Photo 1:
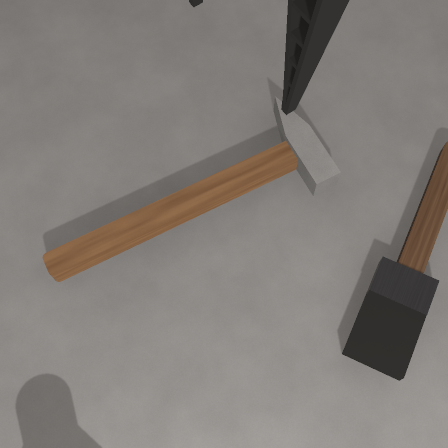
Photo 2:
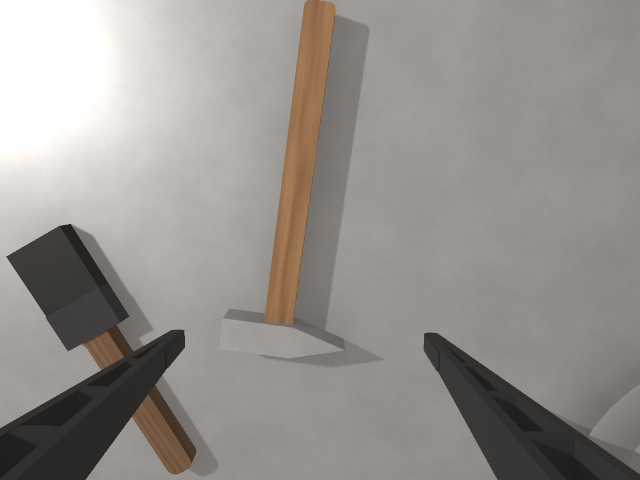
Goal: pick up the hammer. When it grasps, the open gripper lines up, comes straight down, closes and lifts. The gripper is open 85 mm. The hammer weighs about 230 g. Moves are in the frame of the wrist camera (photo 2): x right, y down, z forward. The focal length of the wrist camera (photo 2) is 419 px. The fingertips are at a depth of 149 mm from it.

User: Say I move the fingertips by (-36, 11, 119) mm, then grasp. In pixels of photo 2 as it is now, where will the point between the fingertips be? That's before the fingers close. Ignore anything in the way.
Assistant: (255, 312)

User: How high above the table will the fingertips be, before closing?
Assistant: 11 mm

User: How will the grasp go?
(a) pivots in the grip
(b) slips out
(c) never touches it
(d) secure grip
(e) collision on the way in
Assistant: d

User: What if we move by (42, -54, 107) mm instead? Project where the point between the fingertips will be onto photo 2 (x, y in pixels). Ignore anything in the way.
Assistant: (379, 210)

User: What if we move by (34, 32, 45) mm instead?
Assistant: (380, 385)

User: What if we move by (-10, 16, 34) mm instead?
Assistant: (284, 357)

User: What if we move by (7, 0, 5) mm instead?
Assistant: (324, 336)
